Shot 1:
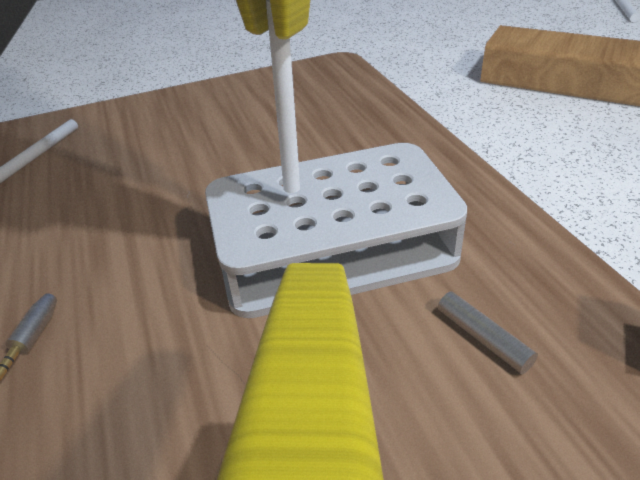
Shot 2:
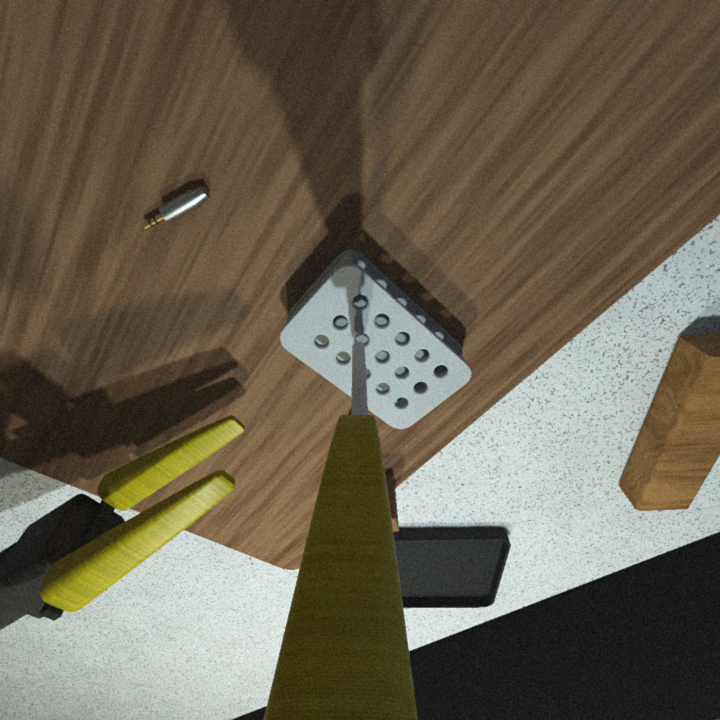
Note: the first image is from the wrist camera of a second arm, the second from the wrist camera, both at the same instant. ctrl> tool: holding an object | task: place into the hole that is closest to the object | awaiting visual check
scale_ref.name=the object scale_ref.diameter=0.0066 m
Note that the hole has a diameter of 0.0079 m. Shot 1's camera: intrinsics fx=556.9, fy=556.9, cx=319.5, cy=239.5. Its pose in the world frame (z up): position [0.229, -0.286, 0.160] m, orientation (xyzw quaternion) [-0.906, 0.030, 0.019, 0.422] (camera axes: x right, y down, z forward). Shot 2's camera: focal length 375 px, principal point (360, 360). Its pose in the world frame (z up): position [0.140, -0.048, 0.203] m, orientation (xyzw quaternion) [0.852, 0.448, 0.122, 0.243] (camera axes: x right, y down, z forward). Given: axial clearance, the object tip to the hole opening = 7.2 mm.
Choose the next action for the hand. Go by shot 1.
Shift the object 1.1 mm right and 1.4 mm away from the camera. Then slide it straight in.
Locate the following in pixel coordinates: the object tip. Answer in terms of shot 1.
(291, 188)
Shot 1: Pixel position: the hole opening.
(295, 200)
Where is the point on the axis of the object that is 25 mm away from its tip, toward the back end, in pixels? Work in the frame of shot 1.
(287, 131)
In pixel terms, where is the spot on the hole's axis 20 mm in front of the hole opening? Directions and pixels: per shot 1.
(291, 158)
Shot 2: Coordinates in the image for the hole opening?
(362, 340)
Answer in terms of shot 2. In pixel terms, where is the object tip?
(358, 346)
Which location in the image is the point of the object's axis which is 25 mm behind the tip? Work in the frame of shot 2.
(359, 374)
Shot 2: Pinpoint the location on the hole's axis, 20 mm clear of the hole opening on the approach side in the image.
(361, 359)
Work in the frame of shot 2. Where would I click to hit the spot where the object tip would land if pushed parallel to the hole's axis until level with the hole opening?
(358, 340)
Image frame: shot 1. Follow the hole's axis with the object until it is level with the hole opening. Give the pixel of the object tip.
(293, 202)
